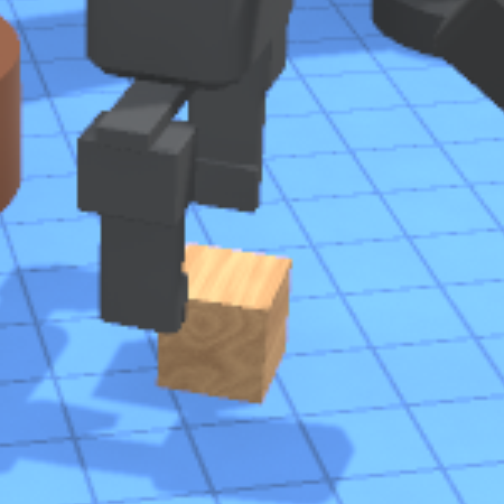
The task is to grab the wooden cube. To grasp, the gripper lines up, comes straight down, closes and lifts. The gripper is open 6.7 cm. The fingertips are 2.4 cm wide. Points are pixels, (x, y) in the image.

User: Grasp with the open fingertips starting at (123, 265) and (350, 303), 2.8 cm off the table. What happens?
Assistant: It's held firmly, and lifts cleanly.
